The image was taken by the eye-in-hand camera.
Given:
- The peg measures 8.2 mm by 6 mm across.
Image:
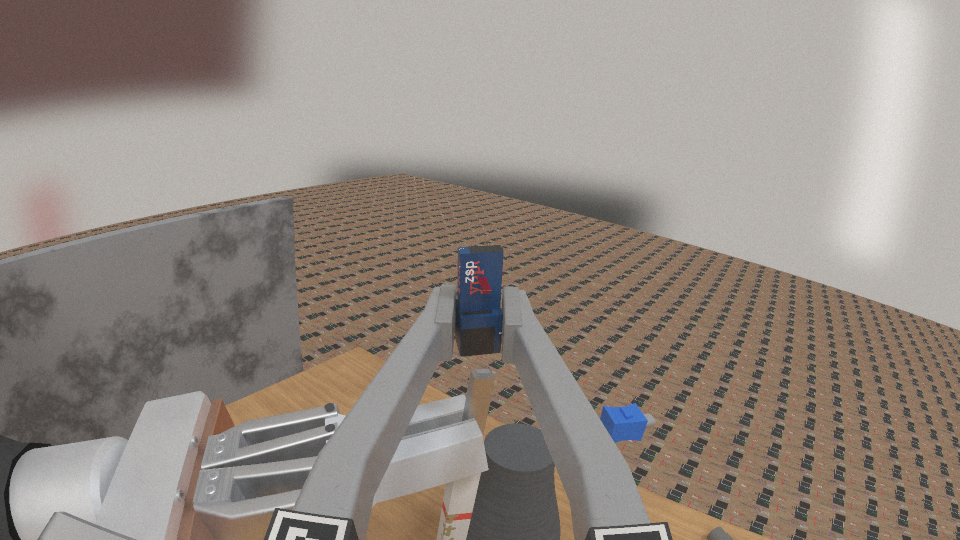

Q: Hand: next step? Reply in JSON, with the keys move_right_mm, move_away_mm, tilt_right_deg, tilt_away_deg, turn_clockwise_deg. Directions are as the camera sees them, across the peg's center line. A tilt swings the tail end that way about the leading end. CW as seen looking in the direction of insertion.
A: {"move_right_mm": 4.0, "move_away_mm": 1.9, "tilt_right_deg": 6, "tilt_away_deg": 9, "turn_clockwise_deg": -4}
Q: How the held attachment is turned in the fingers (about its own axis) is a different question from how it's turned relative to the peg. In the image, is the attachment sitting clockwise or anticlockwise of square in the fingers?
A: anticlockwise
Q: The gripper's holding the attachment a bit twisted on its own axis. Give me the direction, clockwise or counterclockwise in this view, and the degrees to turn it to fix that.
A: Clockwise, 13°
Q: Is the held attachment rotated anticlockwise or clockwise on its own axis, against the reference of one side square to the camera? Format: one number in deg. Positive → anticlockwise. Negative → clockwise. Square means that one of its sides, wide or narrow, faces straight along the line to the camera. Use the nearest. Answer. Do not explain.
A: 13
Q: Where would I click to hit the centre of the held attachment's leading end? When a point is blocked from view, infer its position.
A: (477, 345)
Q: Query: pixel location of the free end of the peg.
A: (483, 371)
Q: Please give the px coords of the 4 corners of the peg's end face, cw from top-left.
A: (475, 369), (488, 368), (490, 372), (478, 373)
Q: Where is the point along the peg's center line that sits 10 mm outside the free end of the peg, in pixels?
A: (487, 348)
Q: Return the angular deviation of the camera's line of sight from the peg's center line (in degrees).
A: 60°
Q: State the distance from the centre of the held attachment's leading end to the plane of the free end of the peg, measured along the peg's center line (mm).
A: 11.8 mm
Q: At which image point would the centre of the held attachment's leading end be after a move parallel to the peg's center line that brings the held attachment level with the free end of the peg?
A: (472, 371)
